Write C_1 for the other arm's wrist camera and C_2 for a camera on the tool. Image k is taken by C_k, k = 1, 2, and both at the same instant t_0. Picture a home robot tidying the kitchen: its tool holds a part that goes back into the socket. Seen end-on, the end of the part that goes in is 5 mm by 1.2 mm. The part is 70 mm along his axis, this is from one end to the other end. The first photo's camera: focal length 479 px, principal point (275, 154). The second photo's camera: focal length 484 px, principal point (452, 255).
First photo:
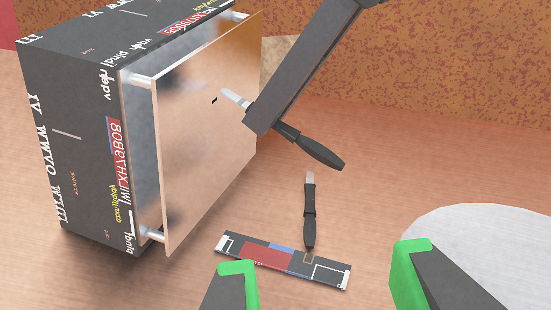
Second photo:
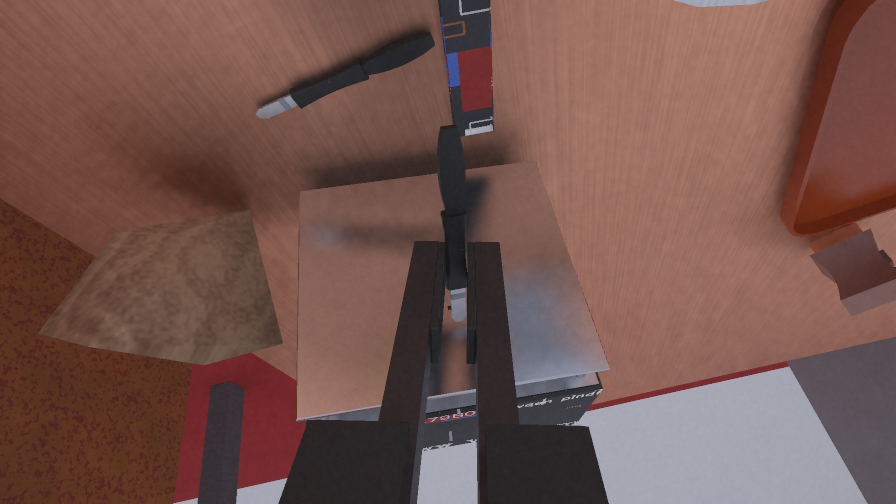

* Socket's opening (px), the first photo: (214, 100)
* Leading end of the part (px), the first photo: (221, 89)
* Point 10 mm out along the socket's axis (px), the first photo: (232, 105)
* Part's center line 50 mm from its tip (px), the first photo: (308, 145)
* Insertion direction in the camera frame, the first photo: [-0.92, -0.27, 0.28]
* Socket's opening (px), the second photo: (455, 307)
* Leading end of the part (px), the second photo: (459, 320)
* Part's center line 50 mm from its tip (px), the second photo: (452, 193)
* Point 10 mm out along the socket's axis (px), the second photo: (455, 293)
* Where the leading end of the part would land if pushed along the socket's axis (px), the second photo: (459, 325)
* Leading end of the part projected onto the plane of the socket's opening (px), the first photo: (214, 87)
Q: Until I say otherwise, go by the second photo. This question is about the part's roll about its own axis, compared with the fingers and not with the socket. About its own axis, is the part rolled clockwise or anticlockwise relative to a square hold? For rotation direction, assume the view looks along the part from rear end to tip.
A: Anticlockwise
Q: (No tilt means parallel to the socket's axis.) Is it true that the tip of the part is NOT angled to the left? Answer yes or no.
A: yes
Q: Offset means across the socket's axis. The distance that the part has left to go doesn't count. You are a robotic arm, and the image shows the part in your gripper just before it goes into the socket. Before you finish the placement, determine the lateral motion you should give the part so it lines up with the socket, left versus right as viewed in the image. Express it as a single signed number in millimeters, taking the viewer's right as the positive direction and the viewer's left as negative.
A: -1.3 mm
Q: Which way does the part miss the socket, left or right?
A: right
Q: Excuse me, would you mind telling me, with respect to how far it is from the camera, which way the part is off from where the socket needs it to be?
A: Too near the camera
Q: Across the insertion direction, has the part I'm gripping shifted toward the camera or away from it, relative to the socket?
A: It has shifted toward the camera.
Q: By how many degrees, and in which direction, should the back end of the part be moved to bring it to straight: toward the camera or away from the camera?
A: 20°, toward the camera
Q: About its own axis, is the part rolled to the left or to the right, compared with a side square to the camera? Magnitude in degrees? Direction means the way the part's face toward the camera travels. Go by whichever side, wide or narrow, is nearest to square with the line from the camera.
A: Right, 12°
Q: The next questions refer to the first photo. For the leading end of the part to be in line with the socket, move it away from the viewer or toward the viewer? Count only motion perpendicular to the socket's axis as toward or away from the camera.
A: Away
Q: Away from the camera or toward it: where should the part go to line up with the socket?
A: Away from it
